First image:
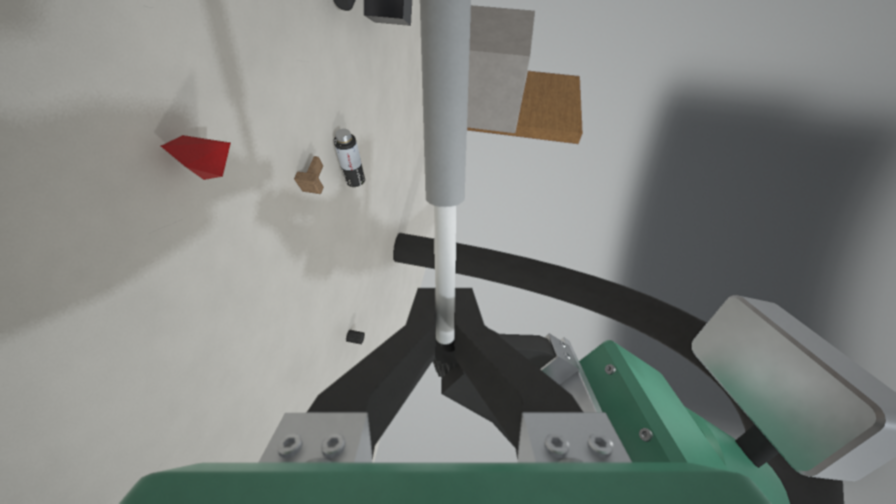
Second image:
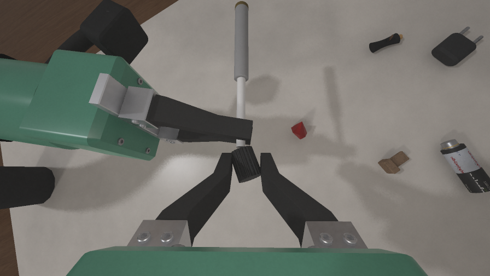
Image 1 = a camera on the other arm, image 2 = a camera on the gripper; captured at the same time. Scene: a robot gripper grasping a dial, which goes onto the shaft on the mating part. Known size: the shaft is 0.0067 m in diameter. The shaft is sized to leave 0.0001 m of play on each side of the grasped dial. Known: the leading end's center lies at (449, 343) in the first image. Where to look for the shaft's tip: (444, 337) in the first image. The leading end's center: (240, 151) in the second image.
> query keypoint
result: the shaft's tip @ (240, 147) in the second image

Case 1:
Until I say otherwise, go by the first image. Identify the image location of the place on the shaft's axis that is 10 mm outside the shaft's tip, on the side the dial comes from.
(444, 356)
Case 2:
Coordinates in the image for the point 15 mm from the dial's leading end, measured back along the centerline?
(453, 358)
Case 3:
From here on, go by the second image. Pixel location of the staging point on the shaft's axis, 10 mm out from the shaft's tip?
(240, 160)
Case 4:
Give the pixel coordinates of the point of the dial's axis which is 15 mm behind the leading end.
(247, 170)
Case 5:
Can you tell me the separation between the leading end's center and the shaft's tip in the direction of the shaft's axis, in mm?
3
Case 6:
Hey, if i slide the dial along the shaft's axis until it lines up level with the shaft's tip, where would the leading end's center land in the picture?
(240, 146)
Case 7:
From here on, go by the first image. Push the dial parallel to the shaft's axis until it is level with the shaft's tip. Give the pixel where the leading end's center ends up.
(449, 337)
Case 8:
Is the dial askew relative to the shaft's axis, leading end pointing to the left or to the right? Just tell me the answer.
Left
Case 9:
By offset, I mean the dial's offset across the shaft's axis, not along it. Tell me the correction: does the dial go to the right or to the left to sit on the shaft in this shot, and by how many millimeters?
To the left, 2 millimeters
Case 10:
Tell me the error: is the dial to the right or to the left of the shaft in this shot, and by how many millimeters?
To the right, 2 millimeters
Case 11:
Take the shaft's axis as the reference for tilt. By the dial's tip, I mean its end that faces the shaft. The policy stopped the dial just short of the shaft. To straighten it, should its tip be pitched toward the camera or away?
Its tip should be pitched away from the camera.
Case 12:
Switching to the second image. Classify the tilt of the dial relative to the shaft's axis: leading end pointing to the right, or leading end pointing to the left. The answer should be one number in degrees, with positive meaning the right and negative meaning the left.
-20
